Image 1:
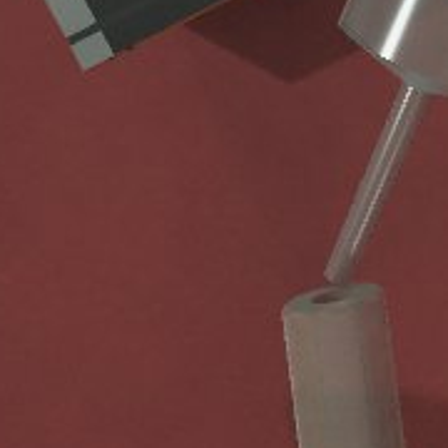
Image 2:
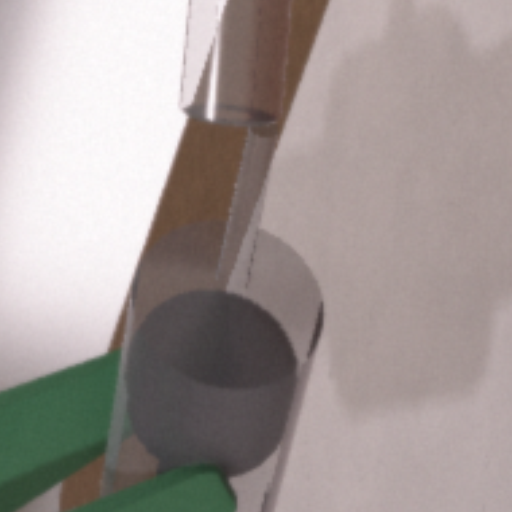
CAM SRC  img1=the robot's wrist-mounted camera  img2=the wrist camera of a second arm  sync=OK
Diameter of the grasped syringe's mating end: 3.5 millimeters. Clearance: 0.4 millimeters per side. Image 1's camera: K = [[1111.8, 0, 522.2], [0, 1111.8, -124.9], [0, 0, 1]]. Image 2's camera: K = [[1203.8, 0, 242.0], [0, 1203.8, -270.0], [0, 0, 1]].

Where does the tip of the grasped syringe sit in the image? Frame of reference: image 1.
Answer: (336, 278)

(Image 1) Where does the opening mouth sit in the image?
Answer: (332, 296)

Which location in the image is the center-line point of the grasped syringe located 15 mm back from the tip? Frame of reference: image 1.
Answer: (393, 145)

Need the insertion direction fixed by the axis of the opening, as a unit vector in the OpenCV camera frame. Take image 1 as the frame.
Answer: [0.15, 0.98, -0.09]

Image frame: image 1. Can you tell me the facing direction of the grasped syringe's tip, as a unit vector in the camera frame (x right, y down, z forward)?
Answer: [-0.39, 0.92, -0.03]

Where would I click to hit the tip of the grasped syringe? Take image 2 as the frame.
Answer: (263, 127)

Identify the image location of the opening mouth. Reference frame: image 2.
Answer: (229, 114)

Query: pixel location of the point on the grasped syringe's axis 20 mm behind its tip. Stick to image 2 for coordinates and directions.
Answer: (234, 268)

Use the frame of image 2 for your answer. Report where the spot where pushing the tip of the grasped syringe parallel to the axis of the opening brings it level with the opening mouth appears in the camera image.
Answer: (264, 118)

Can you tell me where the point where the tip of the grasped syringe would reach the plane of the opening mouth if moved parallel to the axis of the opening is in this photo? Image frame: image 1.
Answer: (337, 287)

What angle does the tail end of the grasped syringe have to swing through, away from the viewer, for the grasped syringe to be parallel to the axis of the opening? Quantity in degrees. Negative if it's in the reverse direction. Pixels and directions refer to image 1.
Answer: 11

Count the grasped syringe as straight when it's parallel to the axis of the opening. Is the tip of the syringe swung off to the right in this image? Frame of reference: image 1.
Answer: No.

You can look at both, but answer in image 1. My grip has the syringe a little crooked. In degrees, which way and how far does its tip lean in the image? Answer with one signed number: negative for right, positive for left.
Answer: 30°

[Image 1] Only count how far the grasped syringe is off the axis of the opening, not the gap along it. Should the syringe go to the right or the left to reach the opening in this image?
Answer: The left

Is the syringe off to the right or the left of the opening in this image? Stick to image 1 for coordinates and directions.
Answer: The right

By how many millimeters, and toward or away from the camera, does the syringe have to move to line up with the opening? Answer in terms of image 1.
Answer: 3.4 mm toward the camera.

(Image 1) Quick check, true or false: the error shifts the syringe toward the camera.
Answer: False
